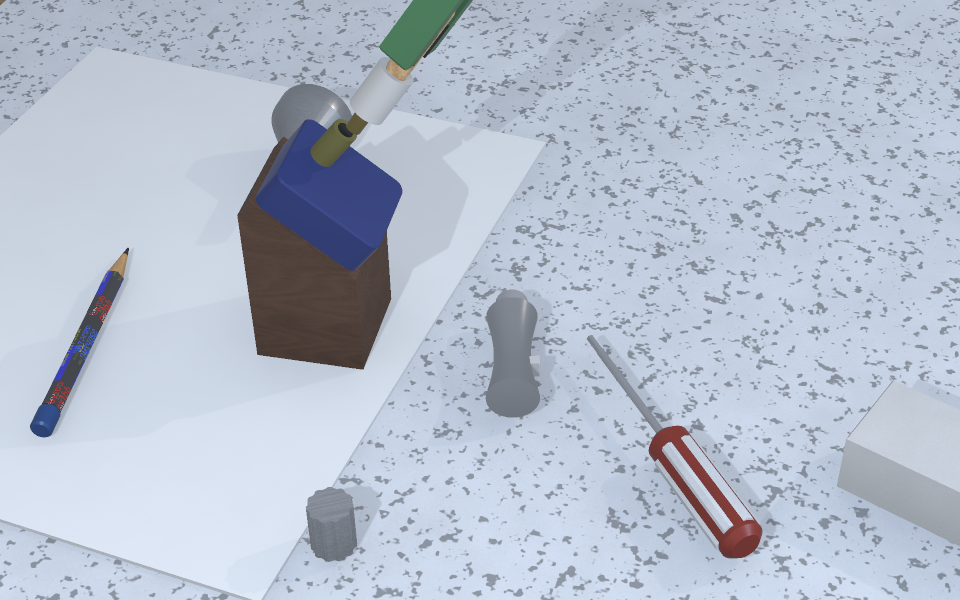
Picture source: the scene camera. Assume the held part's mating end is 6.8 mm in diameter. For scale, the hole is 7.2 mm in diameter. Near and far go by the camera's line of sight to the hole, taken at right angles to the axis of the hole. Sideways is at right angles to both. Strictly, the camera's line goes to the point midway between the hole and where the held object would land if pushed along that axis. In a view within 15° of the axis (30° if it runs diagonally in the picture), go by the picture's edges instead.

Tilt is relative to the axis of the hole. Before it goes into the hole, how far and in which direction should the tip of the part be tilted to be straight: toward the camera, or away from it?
9° away from the camera

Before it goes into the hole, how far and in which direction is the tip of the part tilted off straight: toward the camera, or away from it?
9° toward the camera

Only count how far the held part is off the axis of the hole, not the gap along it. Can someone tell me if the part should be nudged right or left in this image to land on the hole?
It should be nudged left.

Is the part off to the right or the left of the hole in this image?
The right

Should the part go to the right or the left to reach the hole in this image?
The left
